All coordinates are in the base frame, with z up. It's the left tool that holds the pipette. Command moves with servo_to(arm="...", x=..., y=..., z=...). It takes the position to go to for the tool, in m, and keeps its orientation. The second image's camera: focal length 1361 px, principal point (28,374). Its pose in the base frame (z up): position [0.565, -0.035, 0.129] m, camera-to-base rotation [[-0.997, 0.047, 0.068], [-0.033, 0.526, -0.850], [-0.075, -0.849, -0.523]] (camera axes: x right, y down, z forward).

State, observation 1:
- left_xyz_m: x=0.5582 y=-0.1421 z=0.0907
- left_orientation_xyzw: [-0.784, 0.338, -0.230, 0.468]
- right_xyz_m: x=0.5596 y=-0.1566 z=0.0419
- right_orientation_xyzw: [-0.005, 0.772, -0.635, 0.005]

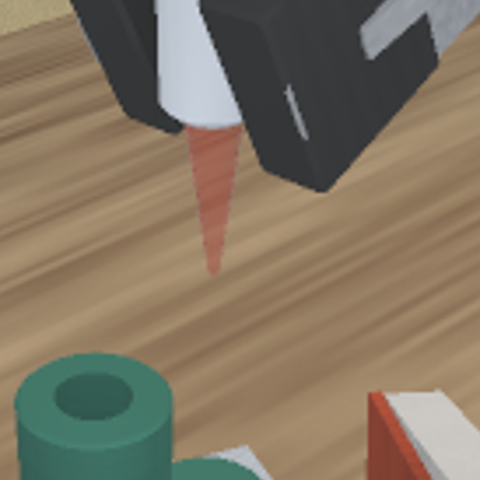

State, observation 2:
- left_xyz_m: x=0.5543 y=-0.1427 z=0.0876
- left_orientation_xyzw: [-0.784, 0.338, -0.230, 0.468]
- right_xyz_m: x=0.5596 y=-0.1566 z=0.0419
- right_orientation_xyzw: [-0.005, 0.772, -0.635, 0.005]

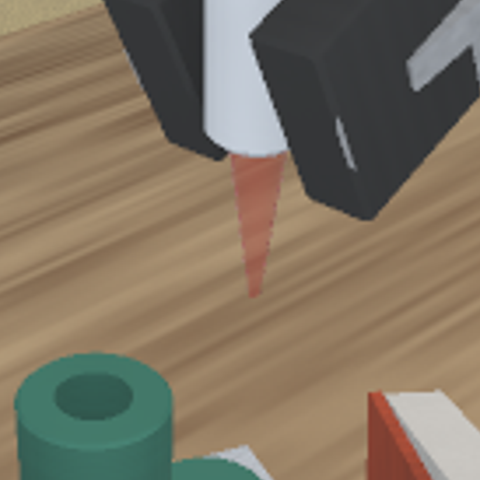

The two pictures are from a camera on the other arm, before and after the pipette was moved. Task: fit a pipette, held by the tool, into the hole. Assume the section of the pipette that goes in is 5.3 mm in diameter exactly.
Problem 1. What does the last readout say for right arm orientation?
[-0.005, 0.772, -0.635, 0.005]
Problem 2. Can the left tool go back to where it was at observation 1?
servo_to(arm="left", x=0.5582, y=-0.1421, z=0.0907)
